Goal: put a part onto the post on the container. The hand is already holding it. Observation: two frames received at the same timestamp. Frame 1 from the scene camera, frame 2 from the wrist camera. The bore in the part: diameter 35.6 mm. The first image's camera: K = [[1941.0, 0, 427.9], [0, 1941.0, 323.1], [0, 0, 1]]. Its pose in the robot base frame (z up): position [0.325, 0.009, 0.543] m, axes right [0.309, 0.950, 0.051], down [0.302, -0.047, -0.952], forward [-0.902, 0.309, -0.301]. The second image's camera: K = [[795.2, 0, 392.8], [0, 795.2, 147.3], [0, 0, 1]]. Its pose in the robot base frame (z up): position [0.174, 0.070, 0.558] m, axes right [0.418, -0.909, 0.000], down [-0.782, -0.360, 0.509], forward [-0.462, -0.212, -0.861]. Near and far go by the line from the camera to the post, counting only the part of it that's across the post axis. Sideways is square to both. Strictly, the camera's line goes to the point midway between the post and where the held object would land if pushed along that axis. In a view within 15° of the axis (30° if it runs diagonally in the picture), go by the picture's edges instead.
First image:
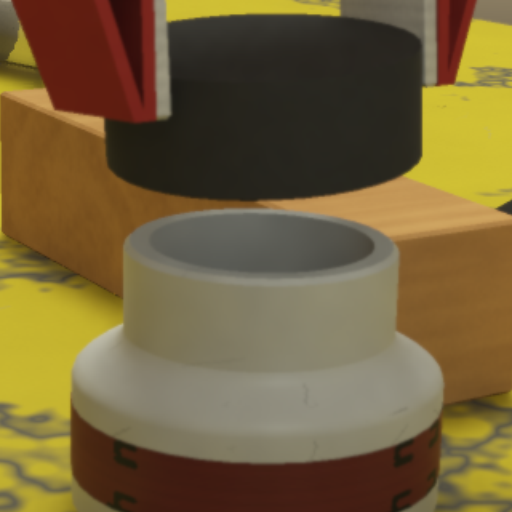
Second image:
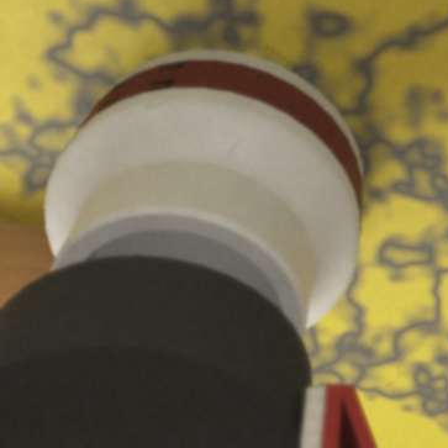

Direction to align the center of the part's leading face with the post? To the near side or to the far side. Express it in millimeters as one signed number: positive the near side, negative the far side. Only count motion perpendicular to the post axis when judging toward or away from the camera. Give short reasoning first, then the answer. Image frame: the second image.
The second image: leading end at (151, 380), post at (177, 315)
The first image: leading end at (265, 156), post at (262, 241)
Let g be the gap along the axis, d the offset away from the second image's camera, and s the offset to the right in the second image
s ≈ -0.4 mm
In the second image it looks 8.2 mm out along the axis: 0.7 g + 0.71 d = 8.2
In the first image it looks 10.6 mm out along the axis: 0.96 g + 0.25 d - 0.08 s = 10.6
Solving: g = 10.8 mm, d = 0.9 mm
So: 0.9
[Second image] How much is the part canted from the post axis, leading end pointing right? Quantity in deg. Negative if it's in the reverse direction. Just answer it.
-4
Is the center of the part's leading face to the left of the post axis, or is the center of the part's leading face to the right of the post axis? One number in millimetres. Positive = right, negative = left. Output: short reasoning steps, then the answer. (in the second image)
Leading end at (151, 380), post at (177, 315)
Gap along the axis ≈ 10.7 mm
Pushed straight on, it lands at (172, 319)
Its miss has a component of 3.2 px left
Scale that way ≈ 7.61 px/mm
Offset = 3.2 / 7.61 = 0.4 mm
So: -0.4
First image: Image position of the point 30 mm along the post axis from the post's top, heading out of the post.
(268, 2)
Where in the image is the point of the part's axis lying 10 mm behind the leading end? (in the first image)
(262, 77)
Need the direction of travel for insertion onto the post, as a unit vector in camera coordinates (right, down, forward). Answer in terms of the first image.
[-0.05, 0.95, 0.30]
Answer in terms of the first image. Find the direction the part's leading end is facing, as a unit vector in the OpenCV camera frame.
[0.00, 0.94, 0.35]
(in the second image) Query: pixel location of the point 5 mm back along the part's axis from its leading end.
(143, 412)
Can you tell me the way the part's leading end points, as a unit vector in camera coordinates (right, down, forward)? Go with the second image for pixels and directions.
[-0.07, -0.51, 0.86]
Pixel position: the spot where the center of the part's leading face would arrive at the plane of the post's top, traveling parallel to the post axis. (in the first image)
(263, 239)
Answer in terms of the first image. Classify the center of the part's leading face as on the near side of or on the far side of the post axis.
Far side
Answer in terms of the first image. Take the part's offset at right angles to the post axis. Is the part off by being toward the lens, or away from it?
Away from the lens, 1.1 mm.
